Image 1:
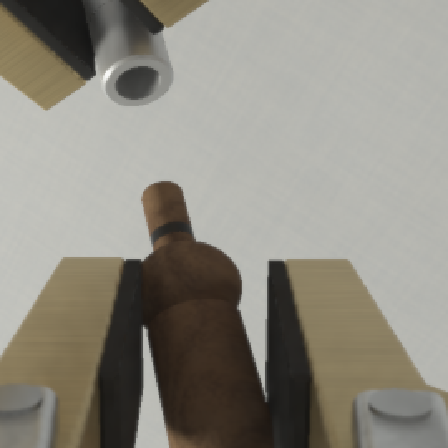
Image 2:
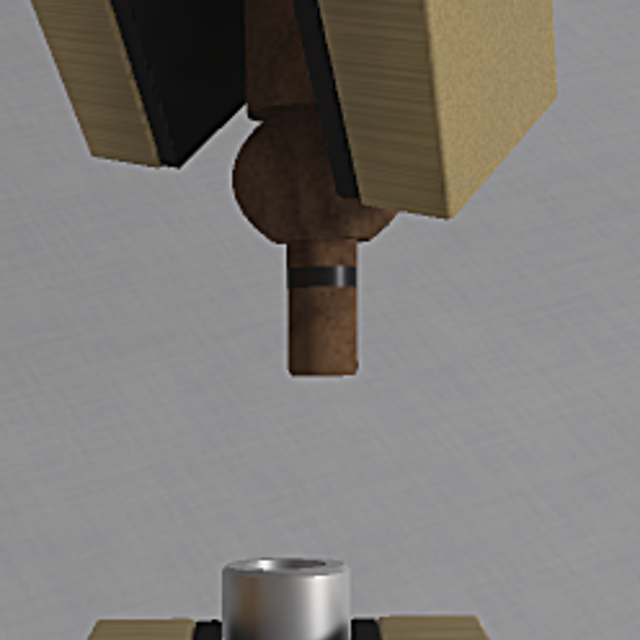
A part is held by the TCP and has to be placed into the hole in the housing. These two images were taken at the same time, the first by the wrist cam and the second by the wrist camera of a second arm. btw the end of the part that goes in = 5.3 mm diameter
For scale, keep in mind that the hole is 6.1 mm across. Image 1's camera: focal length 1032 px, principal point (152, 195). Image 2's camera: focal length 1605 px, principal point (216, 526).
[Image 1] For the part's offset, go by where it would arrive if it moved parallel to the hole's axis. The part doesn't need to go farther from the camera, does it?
No, it doesn't.
